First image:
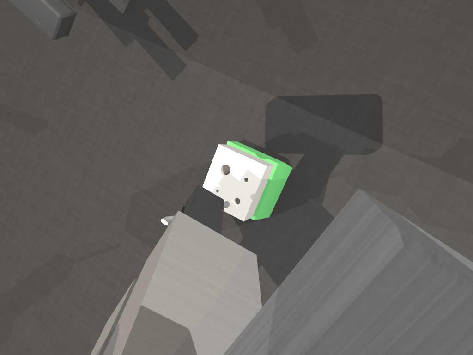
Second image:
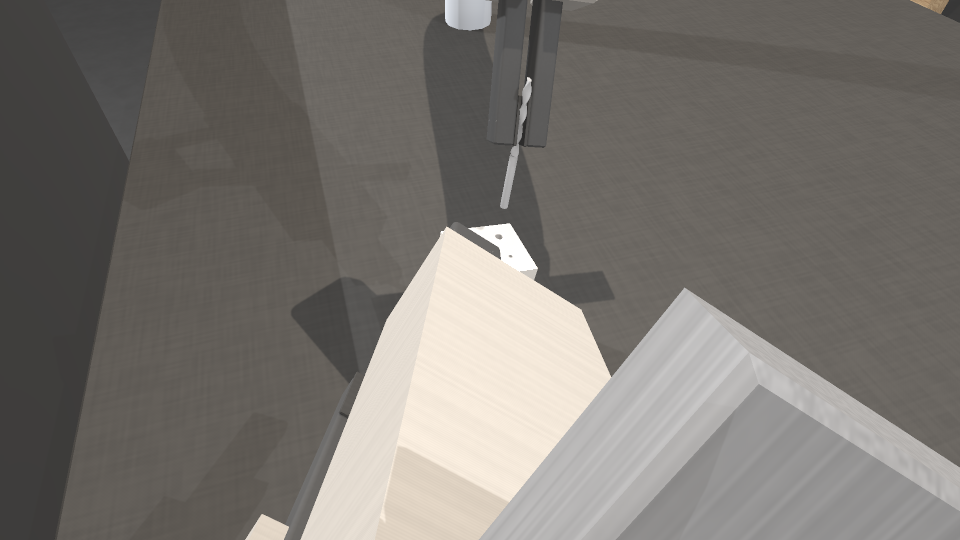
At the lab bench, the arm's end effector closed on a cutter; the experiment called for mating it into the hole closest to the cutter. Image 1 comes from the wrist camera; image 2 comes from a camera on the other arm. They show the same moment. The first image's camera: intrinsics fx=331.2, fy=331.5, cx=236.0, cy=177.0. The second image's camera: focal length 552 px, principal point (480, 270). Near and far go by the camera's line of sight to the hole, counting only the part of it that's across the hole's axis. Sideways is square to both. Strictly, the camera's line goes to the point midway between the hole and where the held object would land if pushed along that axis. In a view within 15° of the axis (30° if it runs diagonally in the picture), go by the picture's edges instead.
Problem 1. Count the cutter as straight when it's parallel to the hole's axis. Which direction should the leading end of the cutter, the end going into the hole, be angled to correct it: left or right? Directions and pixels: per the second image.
left
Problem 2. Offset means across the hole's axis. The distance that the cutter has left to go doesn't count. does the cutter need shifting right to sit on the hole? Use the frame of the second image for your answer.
yes
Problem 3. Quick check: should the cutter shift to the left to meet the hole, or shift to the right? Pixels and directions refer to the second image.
It should shift to the right.
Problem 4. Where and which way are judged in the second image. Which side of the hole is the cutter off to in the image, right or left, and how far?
Left, 1.1 mm
